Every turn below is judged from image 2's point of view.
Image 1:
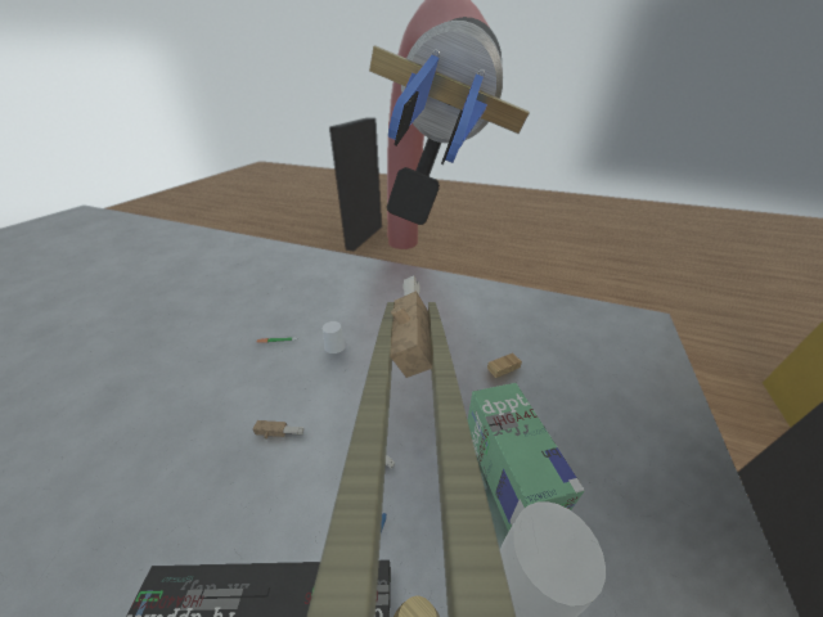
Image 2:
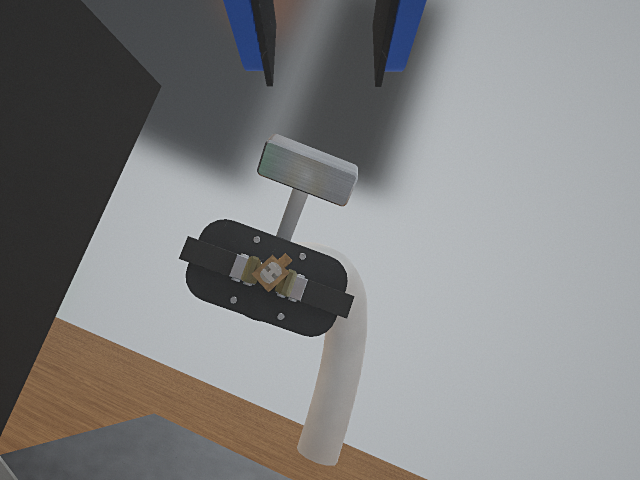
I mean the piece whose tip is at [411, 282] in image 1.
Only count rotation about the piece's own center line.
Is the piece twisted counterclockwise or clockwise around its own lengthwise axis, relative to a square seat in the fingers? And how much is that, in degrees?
clockwise, 27°
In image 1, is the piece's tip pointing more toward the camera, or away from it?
away
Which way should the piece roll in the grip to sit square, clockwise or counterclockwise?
counterclockwise
